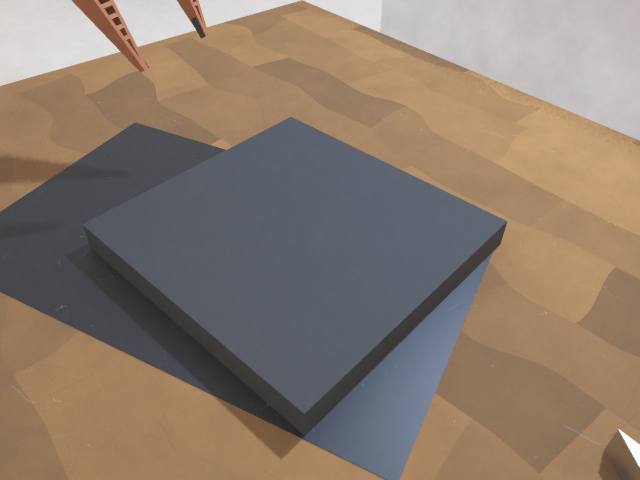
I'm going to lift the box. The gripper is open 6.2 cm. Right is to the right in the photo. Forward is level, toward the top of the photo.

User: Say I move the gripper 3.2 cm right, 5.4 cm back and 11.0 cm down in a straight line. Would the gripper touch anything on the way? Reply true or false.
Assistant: true
